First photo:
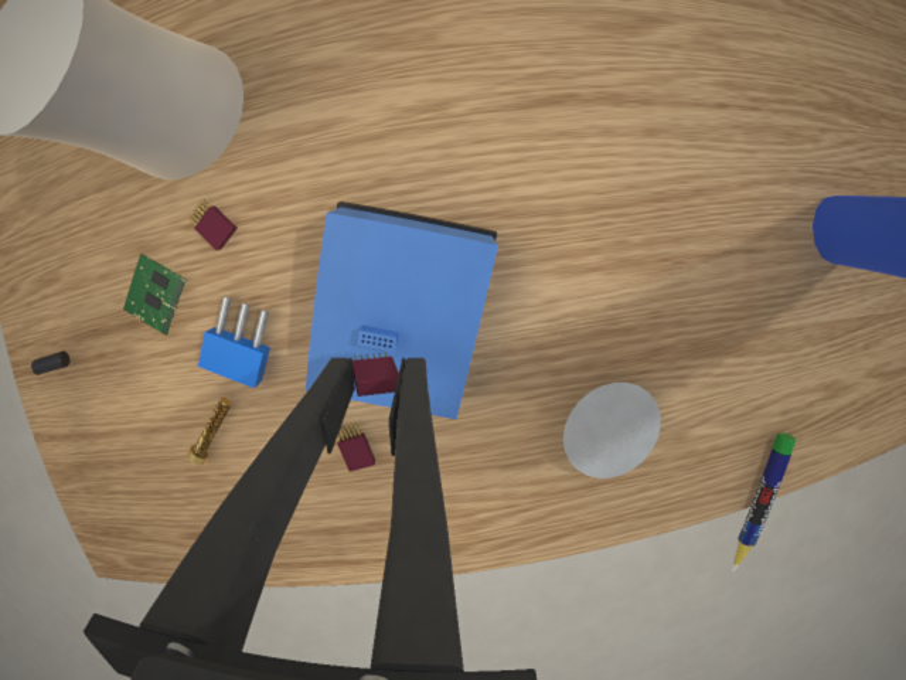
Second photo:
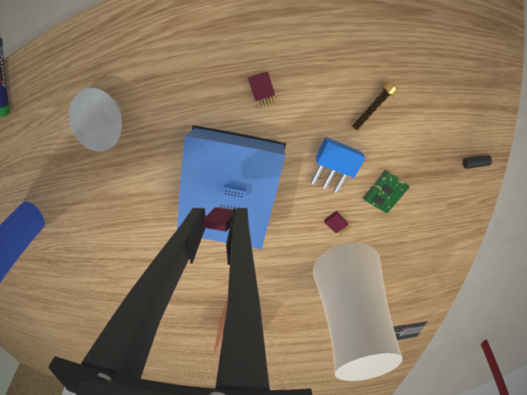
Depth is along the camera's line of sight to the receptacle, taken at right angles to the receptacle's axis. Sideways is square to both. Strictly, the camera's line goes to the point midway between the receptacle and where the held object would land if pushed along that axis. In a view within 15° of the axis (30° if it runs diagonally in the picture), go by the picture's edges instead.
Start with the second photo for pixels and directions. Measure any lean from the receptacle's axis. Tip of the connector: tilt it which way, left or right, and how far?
15° to the left
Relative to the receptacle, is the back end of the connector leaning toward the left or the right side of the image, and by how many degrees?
Toward the left side, 15 degrees
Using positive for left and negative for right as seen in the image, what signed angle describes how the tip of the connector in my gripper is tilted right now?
-15°
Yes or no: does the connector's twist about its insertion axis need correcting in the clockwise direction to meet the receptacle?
Yes
